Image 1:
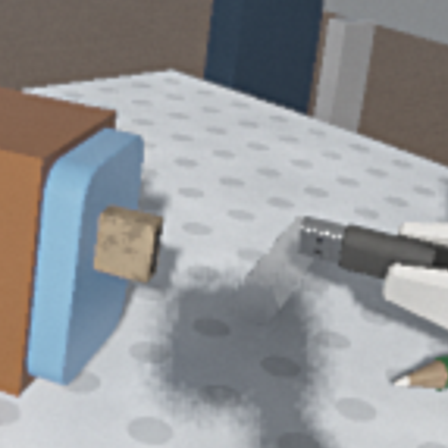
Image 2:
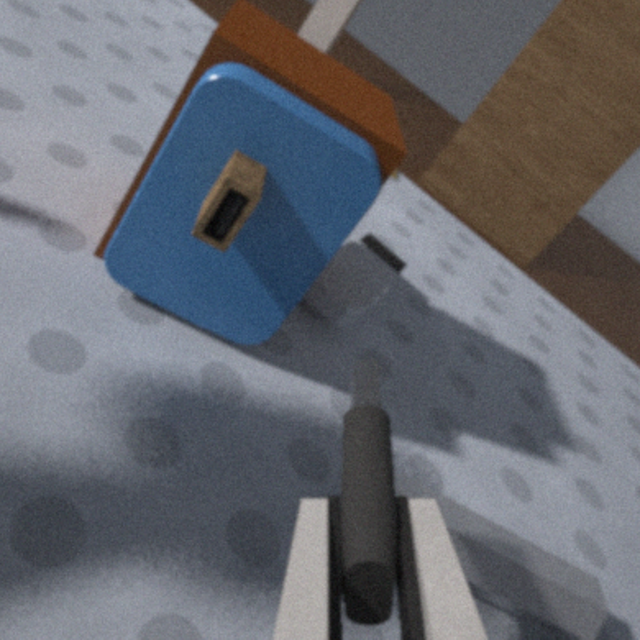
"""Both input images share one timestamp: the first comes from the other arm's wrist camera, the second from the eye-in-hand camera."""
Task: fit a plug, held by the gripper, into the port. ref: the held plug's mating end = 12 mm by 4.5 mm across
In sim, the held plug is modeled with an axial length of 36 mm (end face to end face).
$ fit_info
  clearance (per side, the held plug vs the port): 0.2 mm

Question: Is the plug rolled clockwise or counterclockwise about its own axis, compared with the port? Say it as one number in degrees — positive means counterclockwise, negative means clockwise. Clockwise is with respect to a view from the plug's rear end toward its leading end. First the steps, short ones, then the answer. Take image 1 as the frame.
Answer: Across its leading end, its midline runs from (298, 241) to (303, 228)
Matched to the port, that would run from (299, 237) to (302, 231)
So it's rolled about 33° counterclockwise
Answer: 33
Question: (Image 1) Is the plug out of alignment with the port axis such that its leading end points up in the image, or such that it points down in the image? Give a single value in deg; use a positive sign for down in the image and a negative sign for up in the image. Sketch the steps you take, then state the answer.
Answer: Leading end at (301, 234)
30 mm back along its center line: (407, 262)
If it were straight, that would be at (407, 260)
The difference has a component of 1.7 px down in the image
At about 3.83 px/mm, that's 1.7 / 3.83 = 0.4 mm
Its rear end leans asin(0.4 / 30) = 1° that way, so its leading end points up in the image
Answer: -1
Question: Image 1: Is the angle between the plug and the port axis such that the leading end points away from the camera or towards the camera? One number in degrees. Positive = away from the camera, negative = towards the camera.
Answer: 2
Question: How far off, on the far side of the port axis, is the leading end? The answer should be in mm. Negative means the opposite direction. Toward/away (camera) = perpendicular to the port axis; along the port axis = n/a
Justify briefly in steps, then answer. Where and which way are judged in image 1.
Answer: Image 1: leading end at (301, 234), port at (155, 250)
Image 2: leading end at (364, 387), port at (225, 216)
Let g be the gap along the axis, d the offset away from image 1's camera, and s the offset downward in image 1
s ≈ -13.0 mm
In image 1 it looks 37.3 mm out along the axis: 0.97 g + 0.23 d + 0.01 s = 37.3
In image 2 it looks 30.6 mm across the axis (right is positive): 0.81 d - 0.59 s = 30.6
Solving: g = 31.9 mm, d = 28.3 mm
Answer: 28.3
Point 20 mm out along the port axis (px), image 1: (232, 270)
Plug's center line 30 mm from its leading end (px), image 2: (368, 545)
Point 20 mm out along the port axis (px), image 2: (209, 269)
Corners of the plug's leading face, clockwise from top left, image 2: (351, 358), (379, 359), (376, 413), (350, 413)
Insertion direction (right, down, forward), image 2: [0.00, -0.50, 0.87]
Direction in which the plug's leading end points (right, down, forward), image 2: [0.04, -0.48, 0.88]
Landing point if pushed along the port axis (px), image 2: (357, 283)
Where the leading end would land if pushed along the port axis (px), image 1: (190, 207)
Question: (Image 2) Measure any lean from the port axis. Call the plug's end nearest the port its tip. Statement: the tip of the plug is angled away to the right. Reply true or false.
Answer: true
